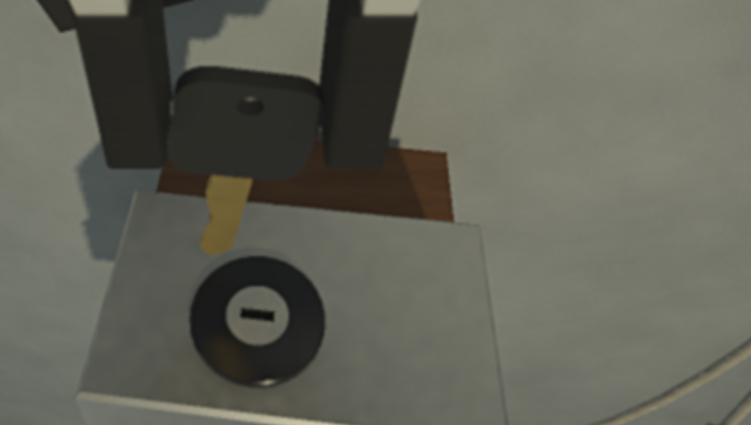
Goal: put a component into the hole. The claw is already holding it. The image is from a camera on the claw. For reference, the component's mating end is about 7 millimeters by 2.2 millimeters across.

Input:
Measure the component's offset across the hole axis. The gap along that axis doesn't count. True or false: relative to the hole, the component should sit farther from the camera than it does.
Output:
False
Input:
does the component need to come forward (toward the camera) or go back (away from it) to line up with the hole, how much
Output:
forward, 4.4 mm
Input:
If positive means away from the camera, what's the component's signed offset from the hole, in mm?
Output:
+4.4 mm
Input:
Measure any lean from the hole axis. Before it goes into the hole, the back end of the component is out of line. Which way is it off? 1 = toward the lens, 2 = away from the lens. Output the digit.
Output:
1
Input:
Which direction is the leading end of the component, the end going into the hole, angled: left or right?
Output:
left
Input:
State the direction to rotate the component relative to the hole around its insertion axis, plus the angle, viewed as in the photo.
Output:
clockwise, 7°
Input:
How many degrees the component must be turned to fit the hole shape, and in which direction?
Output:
7° clockwise
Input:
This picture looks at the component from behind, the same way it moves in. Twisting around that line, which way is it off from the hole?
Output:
Counterclockwise.
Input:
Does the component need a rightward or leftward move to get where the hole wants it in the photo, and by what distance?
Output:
Rightward, 8.9 mm
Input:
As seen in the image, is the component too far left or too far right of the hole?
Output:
Too far left
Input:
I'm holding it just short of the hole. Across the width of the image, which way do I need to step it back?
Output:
To the right.
